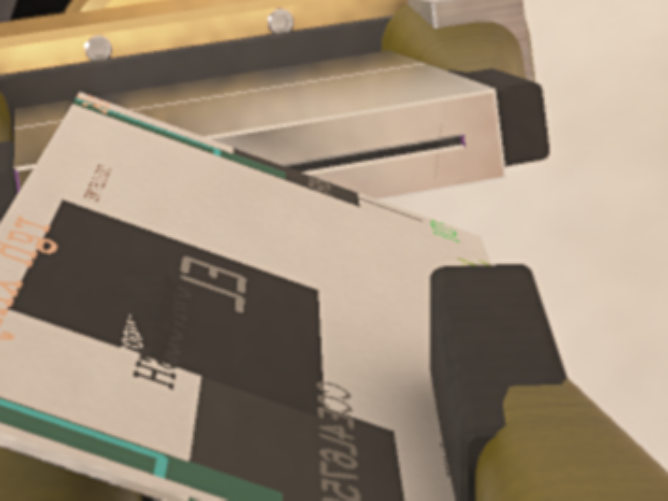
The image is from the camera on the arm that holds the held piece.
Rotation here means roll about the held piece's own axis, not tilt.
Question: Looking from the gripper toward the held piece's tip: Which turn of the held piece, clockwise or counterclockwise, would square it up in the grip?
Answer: Counterclockwise
